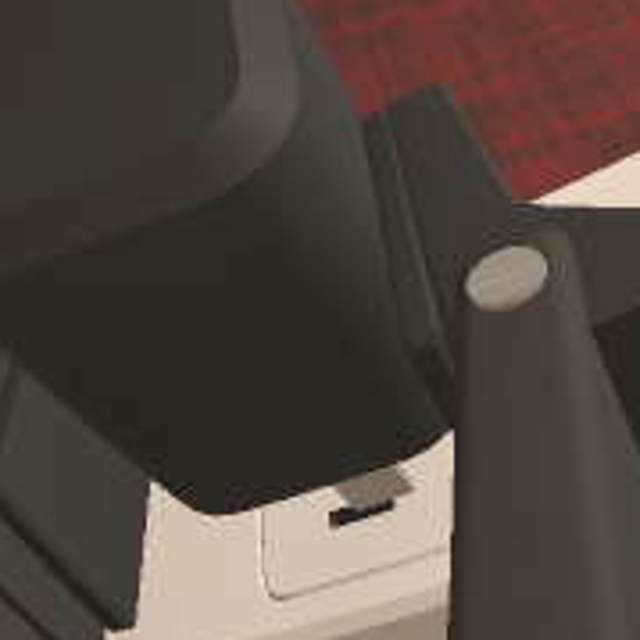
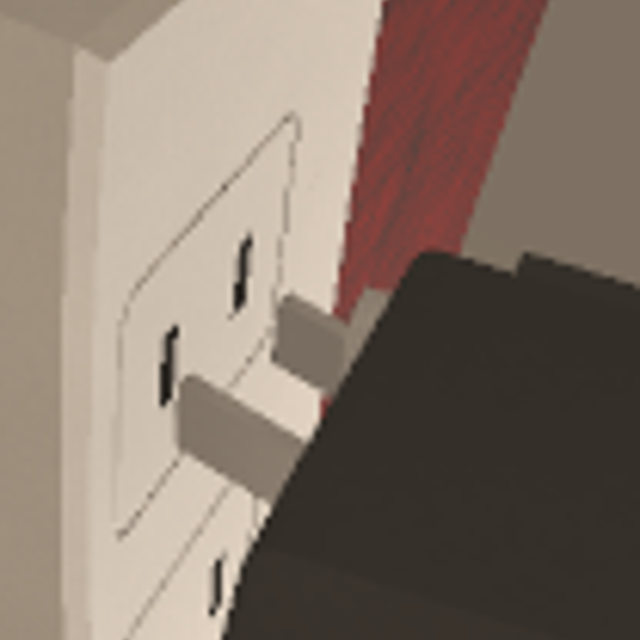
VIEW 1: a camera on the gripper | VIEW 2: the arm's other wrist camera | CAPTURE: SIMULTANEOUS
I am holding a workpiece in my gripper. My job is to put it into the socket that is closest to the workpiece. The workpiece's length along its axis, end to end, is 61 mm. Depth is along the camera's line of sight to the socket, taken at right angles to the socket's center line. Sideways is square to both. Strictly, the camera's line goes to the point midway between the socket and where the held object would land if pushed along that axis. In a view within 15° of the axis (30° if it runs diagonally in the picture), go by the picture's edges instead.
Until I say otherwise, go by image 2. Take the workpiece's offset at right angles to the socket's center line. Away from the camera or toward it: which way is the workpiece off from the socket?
away
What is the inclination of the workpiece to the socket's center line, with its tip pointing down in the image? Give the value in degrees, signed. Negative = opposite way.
-8
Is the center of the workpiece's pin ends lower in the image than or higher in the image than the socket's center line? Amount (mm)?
Lower, 2.5 mm
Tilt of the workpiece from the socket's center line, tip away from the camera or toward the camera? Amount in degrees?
Away, 8 degrees
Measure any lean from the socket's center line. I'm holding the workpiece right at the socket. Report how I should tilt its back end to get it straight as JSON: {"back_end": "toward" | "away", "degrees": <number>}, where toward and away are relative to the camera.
{"back_end": "away", "degrees": 8}
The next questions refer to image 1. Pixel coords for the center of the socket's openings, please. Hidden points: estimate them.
[355, 465]
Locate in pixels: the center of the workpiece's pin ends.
[374, 445]
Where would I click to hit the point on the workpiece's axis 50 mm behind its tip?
[148, 161]
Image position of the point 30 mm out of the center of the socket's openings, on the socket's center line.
[228, 286]
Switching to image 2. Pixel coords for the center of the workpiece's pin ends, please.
[229, 365]
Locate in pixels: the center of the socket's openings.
[206, 319]
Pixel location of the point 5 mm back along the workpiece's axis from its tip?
[282, 396]
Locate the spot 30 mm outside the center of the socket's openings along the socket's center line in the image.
[577, 461]
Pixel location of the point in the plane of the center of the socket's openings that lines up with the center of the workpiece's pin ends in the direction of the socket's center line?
[201, 353]
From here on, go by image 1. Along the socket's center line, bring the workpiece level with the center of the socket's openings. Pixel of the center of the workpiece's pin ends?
[382, 457]
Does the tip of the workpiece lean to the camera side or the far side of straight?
It leans to the far side, by 11°.
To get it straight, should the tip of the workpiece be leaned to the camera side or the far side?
Lean it 11° to the camera side.
